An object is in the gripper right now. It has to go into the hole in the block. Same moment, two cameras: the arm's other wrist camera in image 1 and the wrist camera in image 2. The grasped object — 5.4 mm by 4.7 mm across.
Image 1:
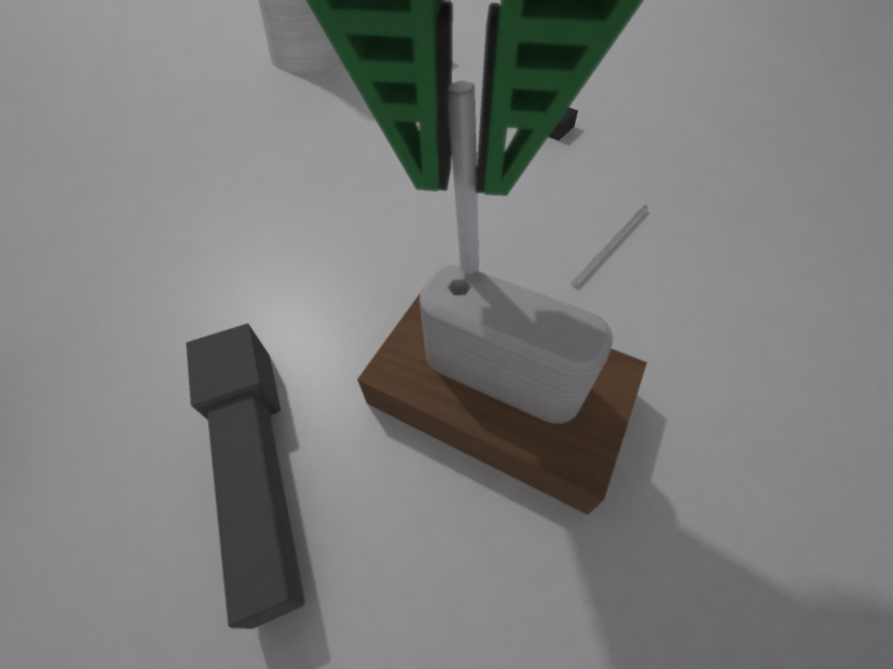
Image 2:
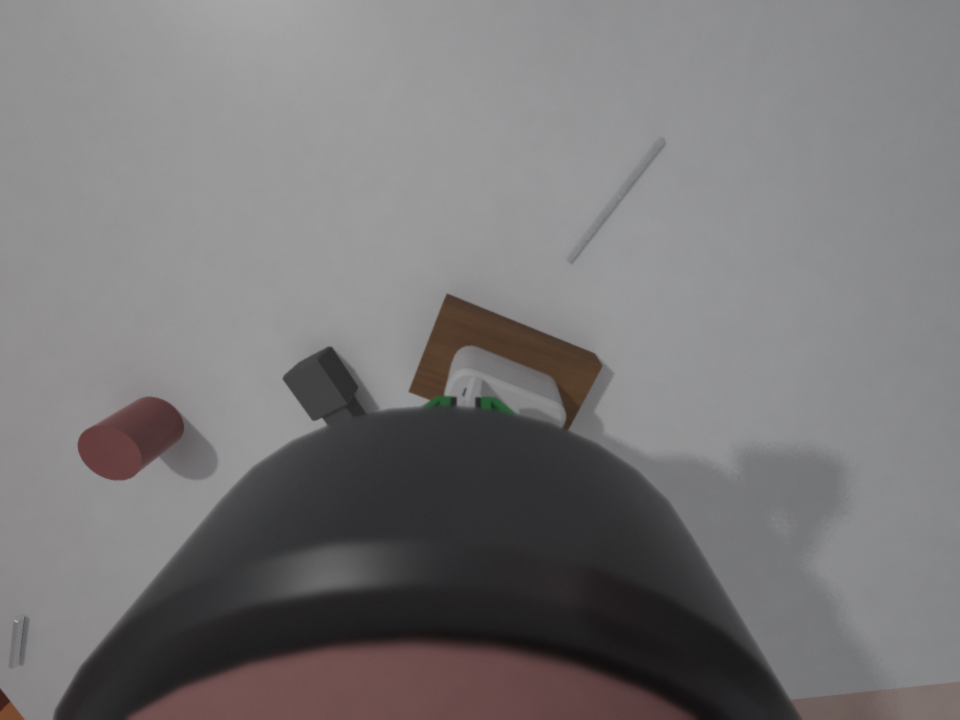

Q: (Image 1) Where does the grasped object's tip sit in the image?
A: [470, 267]

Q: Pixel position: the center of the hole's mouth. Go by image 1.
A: [459, 287]

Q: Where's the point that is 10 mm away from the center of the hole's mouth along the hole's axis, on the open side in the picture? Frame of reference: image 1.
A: [459, 259]

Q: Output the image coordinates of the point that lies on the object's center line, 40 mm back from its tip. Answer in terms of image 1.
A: [462, 117]

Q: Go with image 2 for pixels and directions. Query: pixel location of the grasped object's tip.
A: [475, 382]

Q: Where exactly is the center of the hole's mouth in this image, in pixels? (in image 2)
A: [469, 394]

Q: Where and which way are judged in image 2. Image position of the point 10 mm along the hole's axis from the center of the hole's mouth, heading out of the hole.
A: [468, 405]

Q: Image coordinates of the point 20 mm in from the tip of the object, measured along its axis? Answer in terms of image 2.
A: [470, 404]

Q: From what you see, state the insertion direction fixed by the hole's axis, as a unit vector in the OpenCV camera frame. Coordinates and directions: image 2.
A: [0.03, -0.34, 0.94]

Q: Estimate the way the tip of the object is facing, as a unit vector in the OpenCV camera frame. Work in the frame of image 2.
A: [0.09, -0.34, 0.94]

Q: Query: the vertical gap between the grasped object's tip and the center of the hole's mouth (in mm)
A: 1.5 mm

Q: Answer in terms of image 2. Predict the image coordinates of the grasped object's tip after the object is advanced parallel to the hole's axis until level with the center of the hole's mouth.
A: [475, 380]

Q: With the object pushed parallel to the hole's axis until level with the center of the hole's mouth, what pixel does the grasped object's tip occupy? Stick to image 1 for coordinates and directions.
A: [470, 271]

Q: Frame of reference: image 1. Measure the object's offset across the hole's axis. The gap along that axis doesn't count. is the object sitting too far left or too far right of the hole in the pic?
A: too far right

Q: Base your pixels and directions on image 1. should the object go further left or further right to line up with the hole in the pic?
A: further left

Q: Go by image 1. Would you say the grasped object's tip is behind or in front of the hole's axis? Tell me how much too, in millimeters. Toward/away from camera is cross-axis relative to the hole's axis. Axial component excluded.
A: behind, 5.5 mm

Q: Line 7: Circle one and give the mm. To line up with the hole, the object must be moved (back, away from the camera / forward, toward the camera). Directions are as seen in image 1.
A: Forward, toward the camera, 5.5 mm

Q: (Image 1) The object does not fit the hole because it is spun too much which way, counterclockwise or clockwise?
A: counterclockwise

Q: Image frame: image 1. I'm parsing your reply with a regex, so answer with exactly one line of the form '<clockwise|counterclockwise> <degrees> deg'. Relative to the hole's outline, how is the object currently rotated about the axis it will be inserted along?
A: counterclockwise 22 deg
